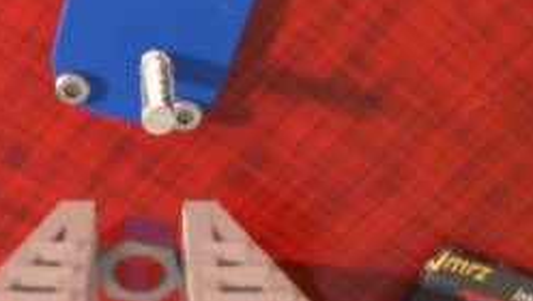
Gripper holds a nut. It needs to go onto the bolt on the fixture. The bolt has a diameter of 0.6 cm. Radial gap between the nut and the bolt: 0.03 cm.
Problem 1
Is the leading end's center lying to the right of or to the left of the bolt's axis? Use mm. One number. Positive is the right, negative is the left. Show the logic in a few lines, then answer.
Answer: Leading end at (140, 246), bolt at (158, 120)
Gap along the axis ≈ 39.4 mm
Pushed straight on, it lands at (140, 84)
Its miss has a component of 17.4 px to the left
Scale that way ≈ 6.01 px/mm
Offset = 17.4 / 6.01 = 2.9 mm
So: -2.9
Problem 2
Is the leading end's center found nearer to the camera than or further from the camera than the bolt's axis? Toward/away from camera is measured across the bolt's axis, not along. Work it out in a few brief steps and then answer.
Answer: Leading end at (140, 246), bolt at (158, 120)
Gap along the axis ≈ 39.4 mm
Pushed straight on, it lands at (140, 84)
Its miss has a component of 36.4 px nearer to the camera
Scale that way ≈ 5.11 px/mm
Offset = 36.4 / 5.11 = 7.1 mm
So: Nearer
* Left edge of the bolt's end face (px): (141, 121)
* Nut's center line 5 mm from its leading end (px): (138, 273)
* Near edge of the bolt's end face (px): (158, 106)
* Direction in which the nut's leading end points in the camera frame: [0.03, -0.52, 0.86]
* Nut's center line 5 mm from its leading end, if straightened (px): (140, 273)
